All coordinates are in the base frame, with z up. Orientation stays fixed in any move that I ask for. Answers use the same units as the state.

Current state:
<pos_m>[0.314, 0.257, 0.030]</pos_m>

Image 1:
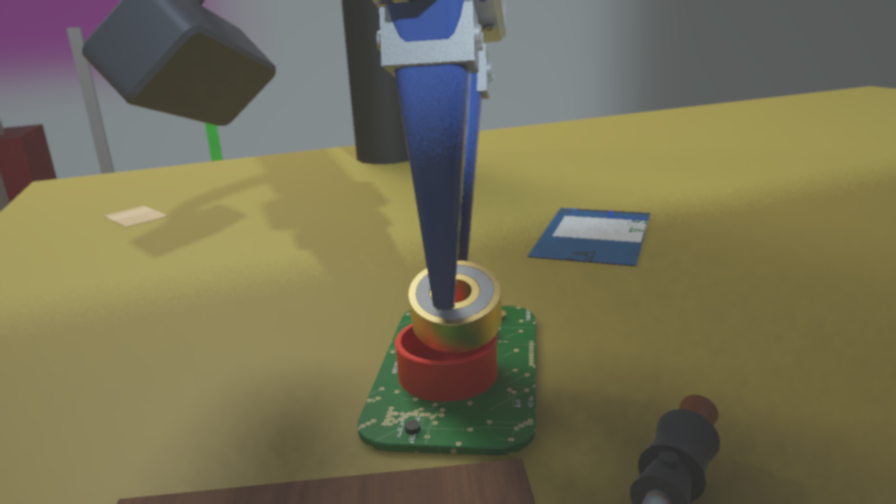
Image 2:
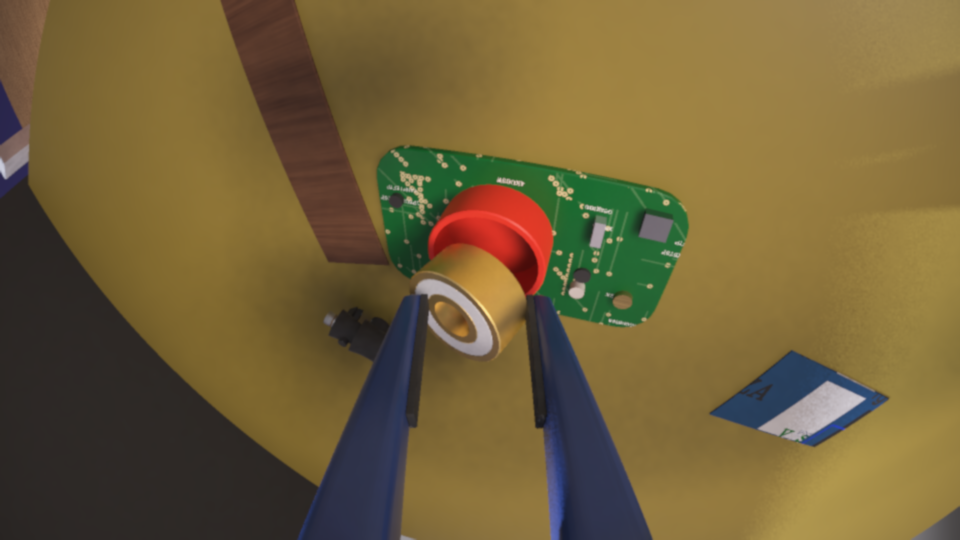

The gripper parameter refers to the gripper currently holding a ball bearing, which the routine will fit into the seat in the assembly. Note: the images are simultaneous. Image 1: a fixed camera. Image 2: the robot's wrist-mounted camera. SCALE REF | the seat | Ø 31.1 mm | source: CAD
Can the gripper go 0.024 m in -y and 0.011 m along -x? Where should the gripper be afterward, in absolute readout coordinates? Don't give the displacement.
[0.303, 0.233, 0.030]
